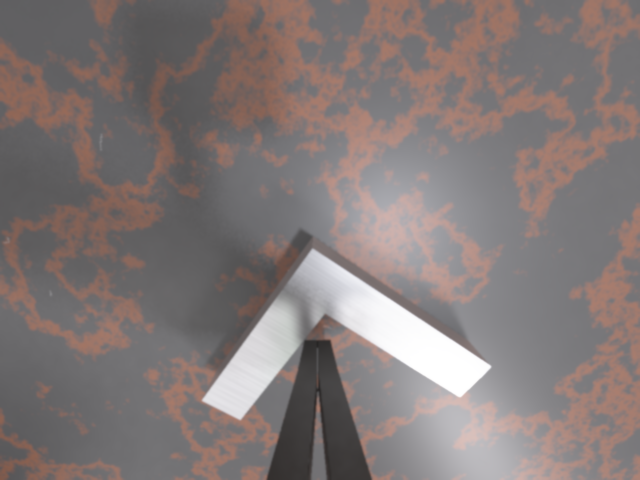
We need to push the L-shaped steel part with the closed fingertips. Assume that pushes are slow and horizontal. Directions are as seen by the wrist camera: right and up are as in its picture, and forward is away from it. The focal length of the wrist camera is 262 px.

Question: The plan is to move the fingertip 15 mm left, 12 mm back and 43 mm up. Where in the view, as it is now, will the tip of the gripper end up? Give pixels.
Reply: (284, 265)

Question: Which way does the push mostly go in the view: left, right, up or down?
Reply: up

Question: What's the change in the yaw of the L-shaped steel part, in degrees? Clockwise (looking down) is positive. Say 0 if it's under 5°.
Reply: 28

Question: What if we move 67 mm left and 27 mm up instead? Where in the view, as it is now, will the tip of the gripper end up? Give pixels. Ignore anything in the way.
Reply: (182, 295)
